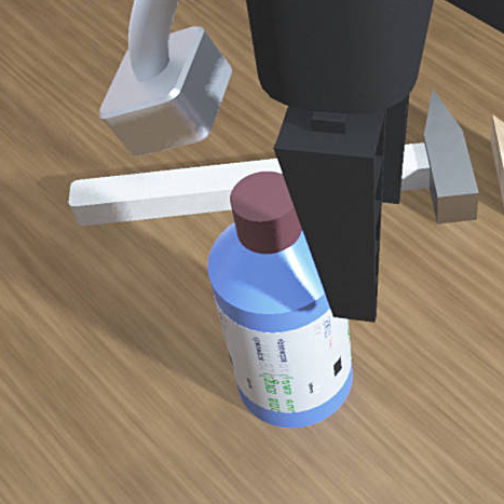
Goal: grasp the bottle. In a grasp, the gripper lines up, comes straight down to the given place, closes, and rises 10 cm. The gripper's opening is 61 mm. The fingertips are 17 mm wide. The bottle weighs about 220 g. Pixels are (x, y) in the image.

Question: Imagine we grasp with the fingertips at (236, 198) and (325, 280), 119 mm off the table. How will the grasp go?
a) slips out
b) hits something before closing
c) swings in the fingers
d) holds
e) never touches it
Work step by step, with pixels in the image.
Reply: Way in: clear.
The fingers overlap it by 19 mm from their tips.
Width at the pads: 29 mm
Once gripped, the pads press on it head-on.
Weight: about 220 g
Center of mass: (284, 311), 1 mm horizontally from the middle of where it's gripped
The pads can hold that.
Answer: d
